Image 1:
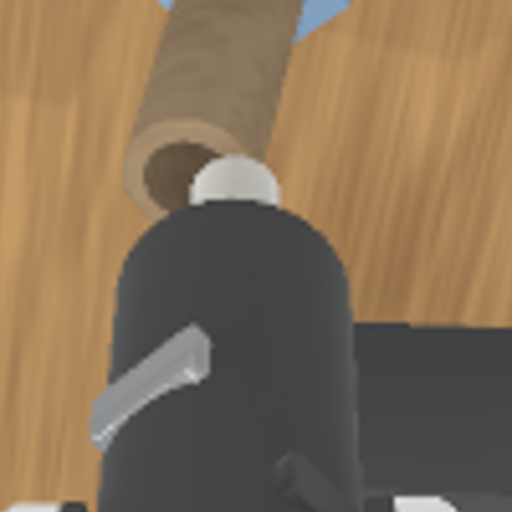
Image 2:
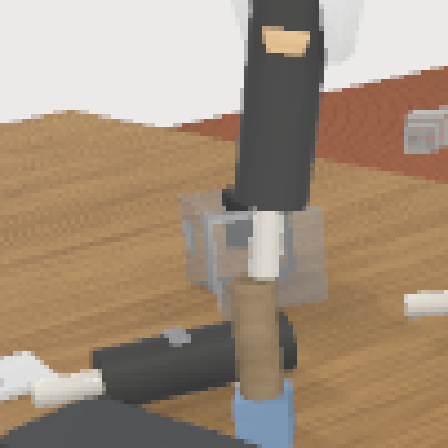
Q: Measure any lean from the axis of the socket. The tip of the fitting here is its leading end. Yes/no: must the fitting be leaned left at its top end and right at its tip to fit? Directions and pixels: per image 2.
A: yes

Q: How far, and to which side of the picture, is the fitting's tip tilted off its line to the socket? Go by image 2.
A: 11° to the left

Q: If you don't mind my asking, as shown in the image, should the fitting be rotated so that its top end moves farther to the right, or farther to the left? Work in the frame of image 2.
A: Its top end should move 11° farther to the left.

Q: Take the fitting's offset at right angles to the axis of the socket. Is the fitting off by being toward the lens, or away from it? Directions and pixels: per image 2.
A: Toward the lens, 2.4 mm.

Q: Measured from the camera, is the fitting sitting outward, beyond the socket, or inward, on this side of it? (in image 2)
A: Inward

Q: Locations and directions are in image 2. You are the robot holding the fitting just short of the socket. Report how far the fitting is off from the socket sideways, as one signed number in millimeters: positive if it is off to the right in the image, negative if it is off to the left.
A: +2.6 mm
